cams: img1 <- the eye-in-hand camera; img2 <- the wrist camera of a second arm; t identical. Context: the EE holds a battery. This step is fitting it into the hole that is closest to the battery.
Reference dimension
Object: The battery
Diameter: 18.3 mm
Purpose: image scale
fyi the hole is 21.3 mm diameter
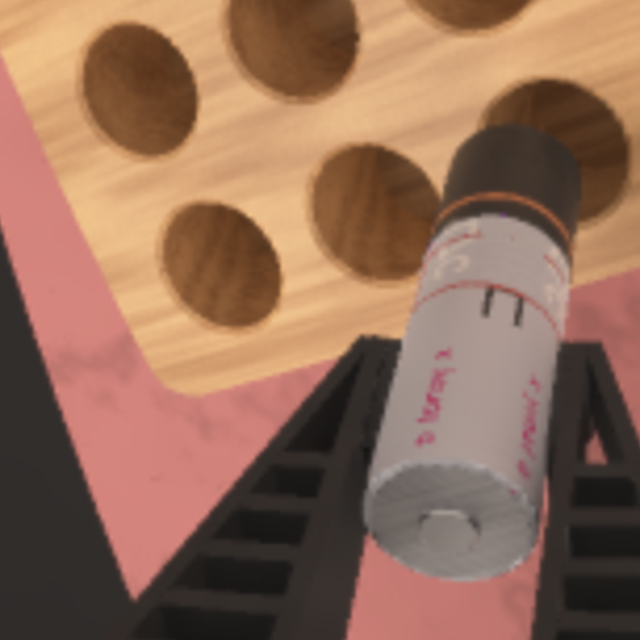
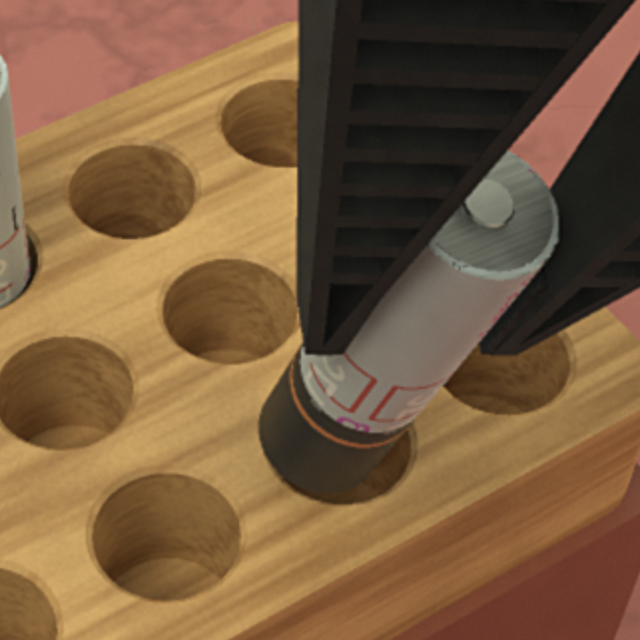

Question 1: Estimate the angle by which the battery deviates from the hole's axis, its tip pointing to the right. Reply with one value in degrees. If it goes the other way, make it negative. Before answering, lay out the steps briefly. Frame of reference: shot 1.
Tip at (515, 180)
50 mm back along its center line: (467, 427)
If it were straight, that would be at (369, 336)
The difference has a component of 85.3 px to the right
At about 8.67 px/mm, that's 85.3 / 8.67 = 9.8 mm
Its tail end leans asin(9.8 / 50) = 11° that way, so its tip points to the left
So: -11

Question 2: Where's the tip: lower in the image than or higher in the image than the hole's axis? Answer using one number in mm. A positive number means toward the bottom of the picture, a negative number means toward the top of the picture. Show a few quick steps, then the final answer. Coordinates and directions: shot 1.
Tip at (515, 180), hole at (553, 155)
Gap along the axis ≈ 5.1 mm
Pushed straight in, it lands at (526, 167)
Its miss has a component of 14.4 px toward the bottom of the picture
Scale that way ≈ 6.79 px/mm
Offset = 14.4 / 6.79 = 2.1 mm
So: 2.1

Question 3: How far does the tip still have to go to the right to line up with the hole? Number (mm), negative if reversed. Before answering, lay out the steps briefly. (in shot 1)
Tip at (515, 180), hole at (553, 155)
Gap along the axis ≈ 5.1 mm
Pushed straight in, it lands at (526, 167)
Its miss has a component of 26.8 px to the left
Scale that way ≈ 6.91 px/mm
Offset = 26.8 / 6.91 = 3.9 mm
So: 3.9

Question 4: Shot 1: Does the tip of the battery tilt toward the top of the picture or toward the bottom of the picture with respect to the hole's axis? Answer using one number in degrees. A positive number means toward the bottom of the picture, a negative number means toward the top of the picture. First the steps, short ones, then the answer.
Tip at (515, 180)
50 mm back along its center line: (467, 427)
If it were straight, that would be at (369, 336)
The difference has a component of 87.8 px toward the bottom of the picture
At about 8.13 px/mm, that's 87.8 / 8.13 = 10.8 mm
Its tail end leans asin(10.8 / 50) = 12° that way, so its tip points toward the top of the picture
So: -12

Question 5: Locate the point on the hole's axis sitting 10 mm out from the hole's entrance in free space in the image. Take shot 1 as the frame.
(531, 180)

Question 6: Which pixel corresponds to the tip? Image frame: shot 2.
(318, 435)

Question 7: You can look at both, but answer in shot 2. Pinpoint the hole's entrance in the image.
(339, 440)

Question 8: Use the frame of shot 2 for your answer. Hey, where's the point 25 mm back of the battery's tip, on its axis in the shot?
(373, 360)

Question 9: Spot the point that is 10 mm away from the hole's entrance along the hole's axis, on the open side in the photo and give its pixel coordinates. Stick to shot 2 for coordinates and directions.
(344, 400)

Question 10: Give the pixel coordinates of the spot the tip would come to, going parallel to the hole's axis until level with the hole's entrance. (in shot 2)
(316, 455)
